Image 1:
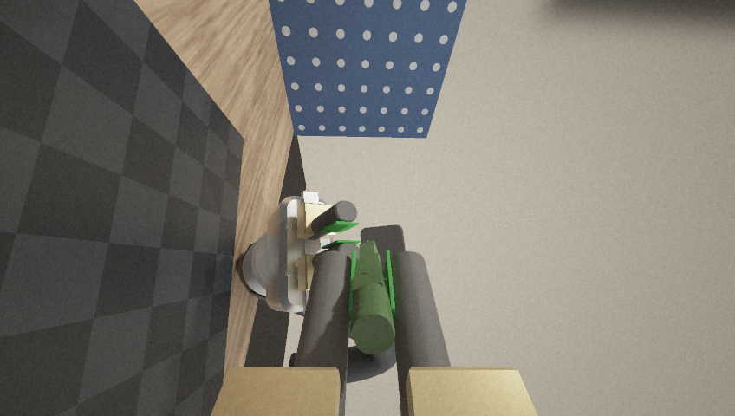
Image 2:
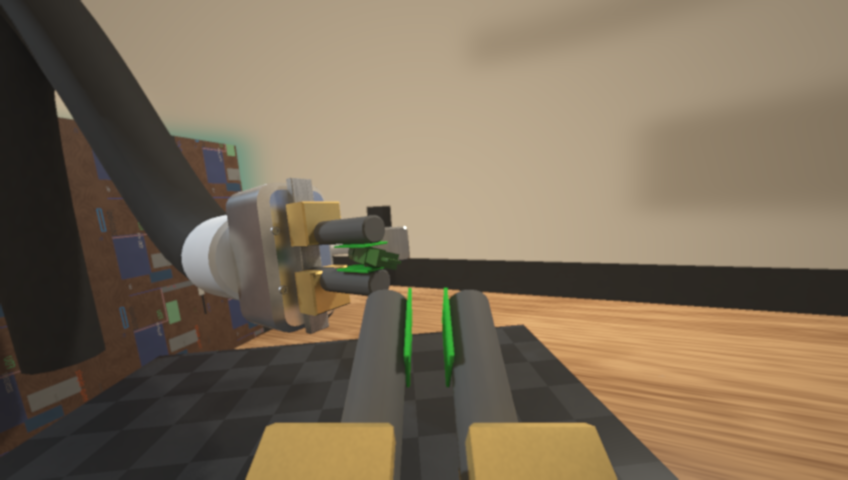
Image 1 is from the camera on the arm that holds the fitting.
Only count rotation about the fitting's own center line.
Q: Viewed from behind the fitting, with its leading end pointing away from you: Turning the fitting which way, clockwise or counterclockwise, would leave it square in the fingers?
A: clockwise

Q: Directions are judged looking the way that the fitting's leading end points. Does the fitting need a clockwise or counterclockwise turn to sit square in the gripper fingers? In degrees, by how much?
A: clockwise, 19 degrees

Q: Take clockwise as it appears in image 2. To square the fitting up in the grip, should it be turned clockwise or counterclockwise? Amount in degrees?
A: counterclockwise, 19 degrees
